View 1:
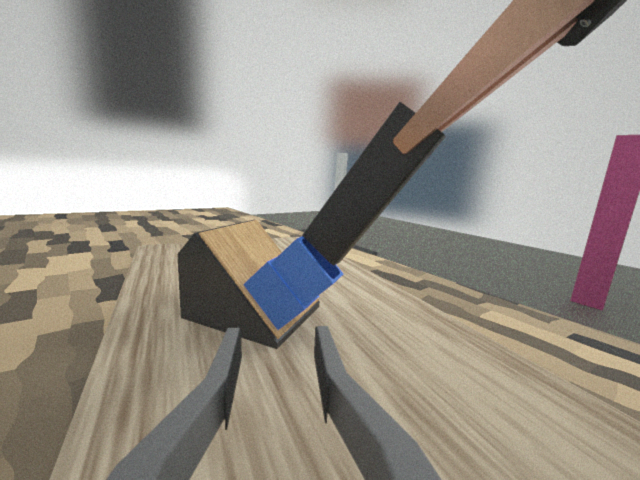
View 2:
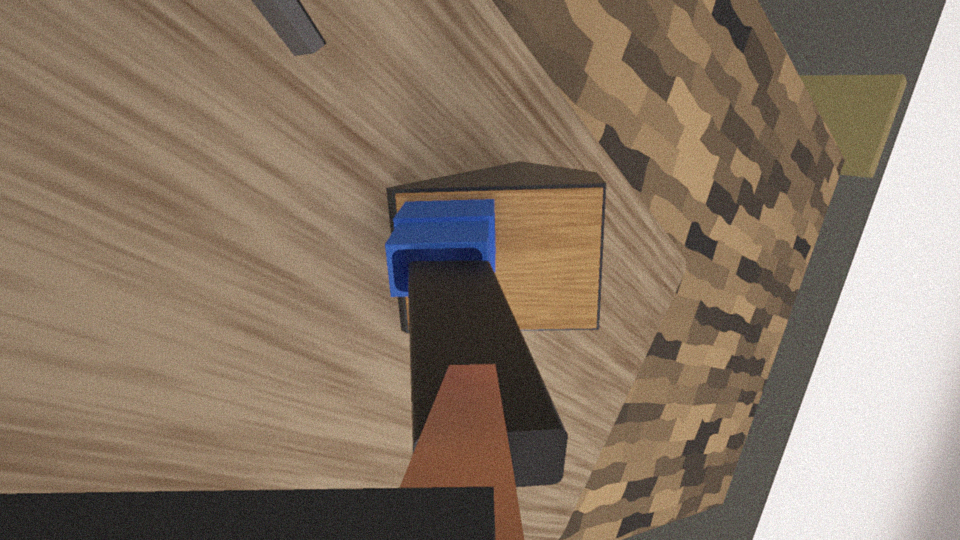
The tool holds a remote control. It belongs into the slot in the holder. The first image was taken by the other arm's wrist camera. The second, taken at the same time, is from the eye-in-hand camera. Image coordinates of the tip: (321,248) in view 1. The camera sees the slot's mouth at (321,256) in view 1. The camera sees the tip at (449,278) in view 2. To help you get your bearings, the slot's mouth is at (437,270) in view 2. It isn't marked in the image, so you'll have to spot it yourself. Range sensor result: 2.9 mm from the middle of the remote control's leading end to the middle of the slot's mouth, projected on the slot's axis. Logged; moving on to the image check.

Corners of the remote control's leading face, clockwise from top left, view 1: (301,234), (310,232), (341,261), (333,266)
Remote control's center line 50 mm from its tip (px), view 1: (365,192)
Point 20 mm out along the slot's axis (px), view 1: (341,239)
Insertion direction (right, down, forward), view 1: [-0.68, 0.60, 0.42]
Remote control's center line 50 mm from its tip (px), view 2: (463,340)
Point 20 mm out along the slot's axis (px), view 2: (431,290)
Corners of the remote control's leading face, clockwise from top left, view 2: (407,261), (491,260), (489,294), (408,296)
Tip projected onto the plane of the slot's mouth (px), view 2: (450,275)
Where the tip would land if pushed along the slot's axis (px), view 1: (318,250)
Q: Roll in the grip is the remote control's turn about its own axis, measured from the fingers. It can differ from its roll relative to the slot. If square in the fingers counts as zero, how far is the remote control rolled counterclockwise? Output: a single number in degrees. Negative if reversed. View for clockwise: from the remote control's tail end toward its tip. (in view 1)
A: -5
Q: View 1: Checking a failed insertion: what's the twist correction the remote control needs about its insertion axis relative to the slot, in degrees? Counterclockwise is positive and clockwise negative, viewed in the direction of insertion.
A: 5°
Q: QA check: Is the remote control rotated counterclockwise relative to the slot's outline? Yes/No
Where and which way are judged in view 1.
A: No
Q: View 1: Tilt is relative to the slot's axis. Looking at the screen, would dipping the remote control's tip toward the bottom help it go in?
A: No
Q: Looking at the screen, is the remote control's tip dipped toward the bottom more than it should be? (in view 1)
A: Yes
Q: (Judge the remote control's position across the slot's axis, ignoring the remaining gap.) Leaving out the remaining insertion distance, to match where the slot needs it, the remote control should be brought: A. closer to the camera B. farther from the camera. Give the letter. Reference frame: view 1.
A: A
